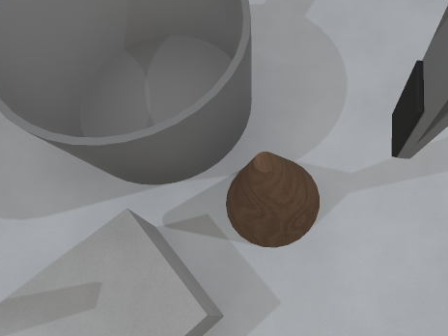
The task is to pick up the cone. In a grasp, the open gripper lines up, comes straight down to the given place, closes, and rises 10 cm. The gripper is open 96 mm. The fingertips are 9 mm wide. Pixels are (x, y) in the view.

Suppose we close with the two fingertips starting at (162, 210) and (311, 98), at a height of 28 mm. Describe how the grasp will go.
The fingers miss it, and close on air.
